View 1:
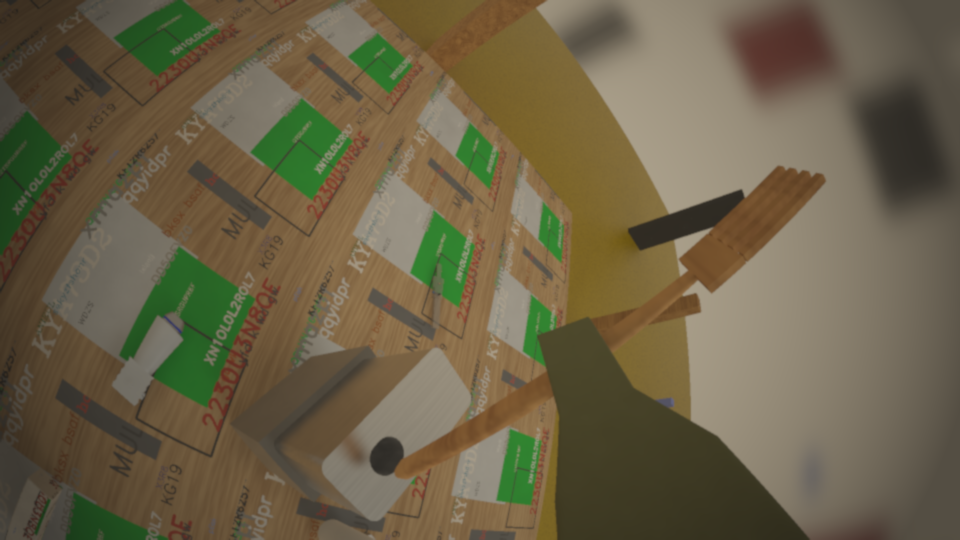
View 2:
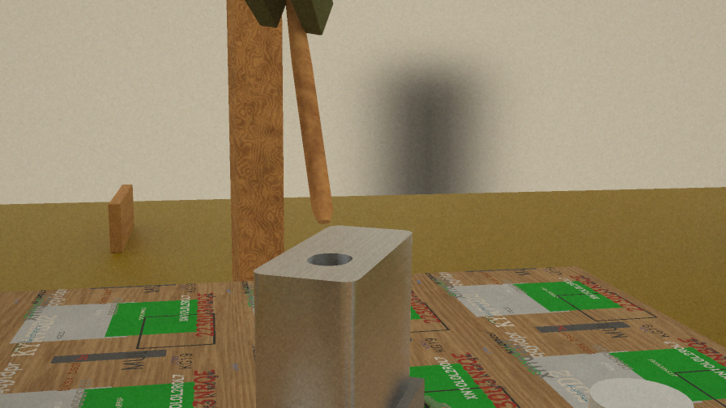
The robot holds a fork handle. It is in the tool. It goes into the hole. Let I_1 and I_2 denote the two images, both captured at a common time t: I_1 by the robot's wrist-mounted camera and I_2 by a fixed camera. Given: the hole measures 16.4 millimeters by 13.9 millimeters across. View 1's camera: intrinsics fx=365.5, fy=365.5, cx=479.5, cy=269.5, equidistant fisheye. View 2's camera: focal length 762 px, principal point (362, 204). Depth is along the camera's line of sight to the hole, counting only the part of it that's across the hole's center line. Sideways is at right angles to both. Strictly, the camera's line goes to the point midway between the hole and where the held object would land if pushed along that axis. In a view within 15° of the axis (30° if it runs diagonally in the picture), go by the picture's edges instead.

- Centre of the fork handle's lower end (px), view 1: (399, 472)
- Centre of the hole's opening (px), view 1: (387, 456)
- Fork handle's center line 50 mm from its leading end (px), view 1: (505, 411)
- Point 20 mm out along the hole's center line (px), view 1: (419, 463)
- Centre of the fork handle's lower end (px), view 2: (324, 222)
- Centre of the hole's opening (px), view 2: (329, 259)
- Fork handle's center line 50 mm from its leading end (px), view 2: (303, 75)
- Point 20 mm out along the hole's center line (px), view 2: (329, 198)
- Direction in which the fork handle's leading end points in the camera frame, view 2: [0.15, 0.96, -0.25]
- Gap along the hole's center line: 13 mm
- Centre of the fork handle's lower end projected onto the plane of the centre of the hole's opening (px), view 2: (324, 263)
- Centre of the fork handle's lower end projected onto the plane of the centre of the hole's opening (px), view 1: (378, 466)
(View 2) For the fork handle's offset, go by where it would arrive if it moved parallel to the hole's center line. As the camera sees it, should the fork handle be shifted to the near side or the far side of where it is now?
the far side
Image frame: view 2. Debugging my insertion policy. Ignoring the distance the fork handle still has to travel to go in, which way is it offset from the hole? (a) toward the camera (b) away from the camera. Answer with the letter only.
a
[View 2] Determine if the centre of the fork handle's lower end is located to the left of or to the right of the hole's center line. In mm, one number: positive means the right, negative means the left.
-2
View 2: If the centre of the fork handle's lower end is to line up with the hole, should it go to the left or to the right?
Right
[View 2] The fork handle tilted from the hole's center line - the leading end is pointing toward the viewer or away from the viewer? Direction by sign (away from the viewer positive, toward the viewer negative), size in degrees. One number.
-25
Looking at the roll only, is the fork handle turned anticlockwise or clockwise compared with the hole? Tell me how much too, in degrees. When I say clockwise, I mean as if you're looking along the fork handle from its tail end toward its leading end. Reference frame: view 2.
Anticlockwise, 4°
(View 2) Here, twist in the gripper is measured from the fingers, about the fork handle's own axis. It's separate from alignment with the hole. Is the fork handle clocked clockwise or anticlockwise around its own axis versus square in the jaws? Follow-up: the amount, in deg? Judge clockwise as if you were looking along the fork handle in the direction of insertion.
Clockwise, 3°
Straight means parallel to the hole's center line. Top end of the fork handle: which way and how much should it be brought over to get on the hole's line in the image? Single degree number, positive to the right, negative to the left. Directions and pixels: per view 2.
8°
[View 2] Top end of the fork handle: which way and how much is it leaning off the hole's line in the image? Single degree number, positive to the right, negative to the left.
-8°
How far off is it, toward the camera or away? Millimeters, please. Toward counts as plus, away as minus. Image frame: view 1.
+3 mm
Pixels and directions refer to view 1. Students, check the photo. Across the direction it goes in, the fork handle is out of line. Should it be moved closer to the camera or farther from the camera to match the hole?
Farther
